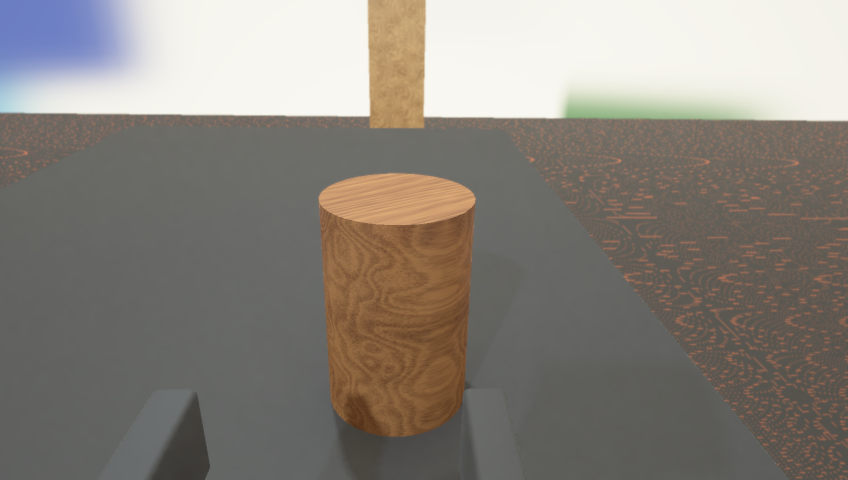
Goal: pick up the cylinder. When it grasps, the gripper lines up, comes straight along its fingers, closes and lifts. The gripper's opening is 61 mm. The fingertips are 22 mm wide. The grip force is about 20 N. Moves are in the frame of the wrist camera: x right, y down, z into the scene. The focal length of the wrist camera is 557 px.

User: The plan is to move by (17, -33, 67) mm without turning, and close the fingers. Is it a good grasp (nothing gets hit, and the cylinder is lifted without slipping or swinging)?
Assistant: No

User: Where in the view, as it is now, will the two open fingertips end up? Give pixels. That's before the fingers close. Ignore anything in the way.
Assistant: (325, 275) and (495, 276)

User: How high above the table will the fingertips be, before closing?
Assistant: 74 mm
